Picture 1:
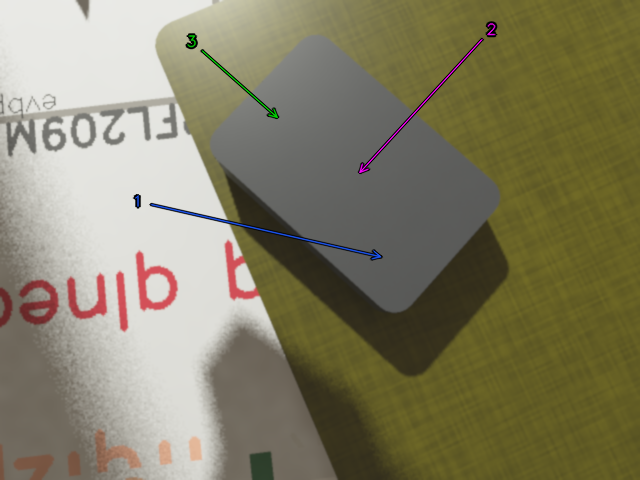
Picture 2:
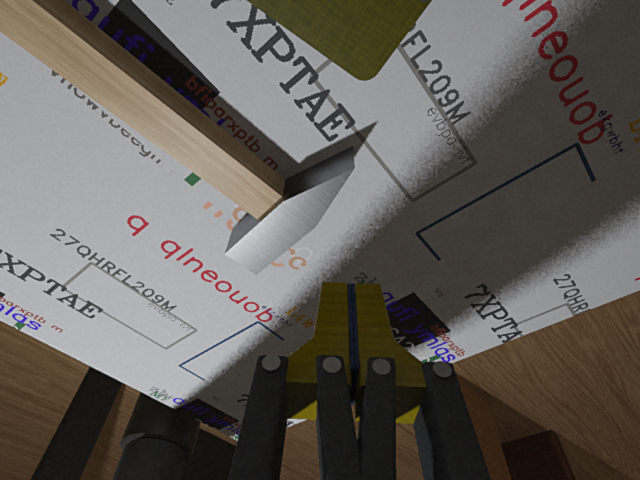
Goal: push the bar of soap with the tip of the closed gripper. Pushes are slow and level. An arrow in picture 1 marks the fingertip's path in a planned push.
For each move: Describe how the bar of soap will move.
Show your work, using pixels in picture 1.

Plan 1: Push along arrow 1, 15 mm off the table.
Center of mass: (352, 178)
Path: (151, 204) to (380, 256)
Looking along the push, its line passes 24 mm right of the center of mass.
Pushing on the right turns it counterclockwise.
Answer: It slides, and turns counterclockwise by about 15° (seen from above).
